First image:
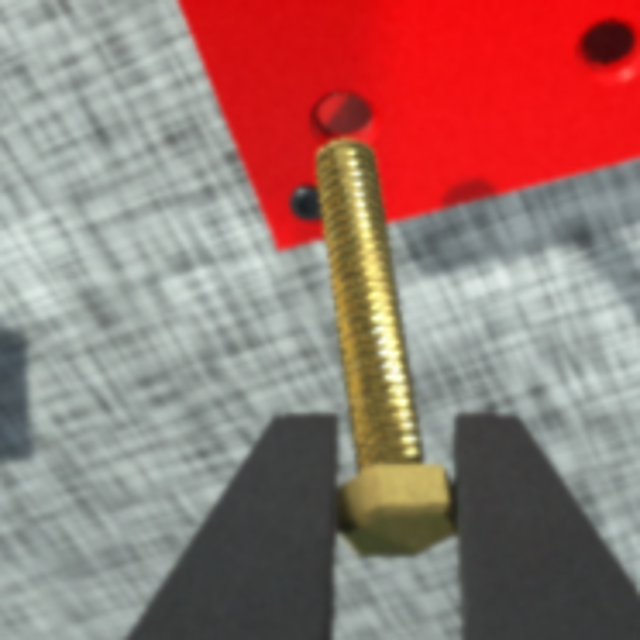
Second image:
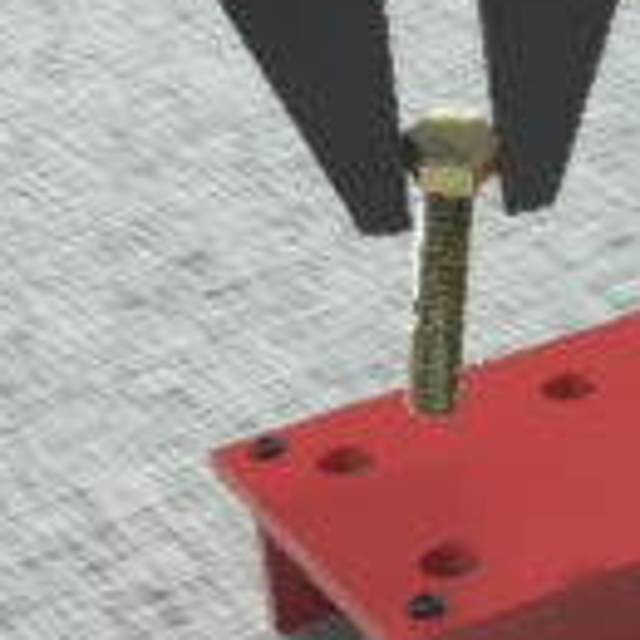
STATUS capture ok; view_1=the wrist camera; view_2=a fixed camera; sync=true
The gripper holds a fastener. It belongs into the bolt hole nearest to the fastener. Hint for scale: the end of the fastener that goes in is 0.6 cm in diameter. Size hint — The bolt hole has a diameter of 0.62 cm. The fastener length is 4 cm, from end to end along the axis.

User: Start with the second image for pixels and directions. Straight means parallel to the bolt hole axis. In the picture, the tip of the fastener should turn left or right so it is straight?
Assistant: right
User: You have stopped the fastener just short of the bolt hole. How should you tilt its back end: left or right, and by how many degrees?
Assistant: Left, 8.5°
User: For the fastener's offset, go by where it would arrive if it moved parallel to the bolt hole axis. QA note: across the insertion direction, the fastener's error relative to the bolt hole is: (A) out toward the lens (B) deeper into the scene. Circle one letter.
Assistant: B
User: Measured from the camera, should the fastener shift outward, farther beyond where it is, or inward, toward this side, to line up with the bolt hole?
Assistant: Inward
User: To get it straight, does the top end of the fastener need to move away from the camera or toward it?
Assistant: Away
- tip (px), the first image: x=345, y=157
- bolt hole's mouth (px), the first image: x=344, y=122
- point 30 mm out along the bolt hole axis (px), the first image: x=336, y=282
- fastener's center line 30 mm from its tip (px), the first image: x=385, y=431
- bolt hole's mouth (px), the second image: x=452, y=560
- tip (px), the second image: x=432, y=402
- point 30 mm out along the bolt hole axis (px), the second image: x=418, y=318
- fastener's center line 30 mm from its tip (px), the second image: x=447, y=203
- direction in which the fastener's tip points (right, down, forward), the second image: [-0.16, 0.80, 0.58]
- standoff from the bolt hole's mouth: 17.1 mm
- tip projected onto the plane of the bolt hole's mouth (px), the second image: x=450, y=536
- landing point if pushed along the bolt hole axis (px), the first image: x=349, y=76
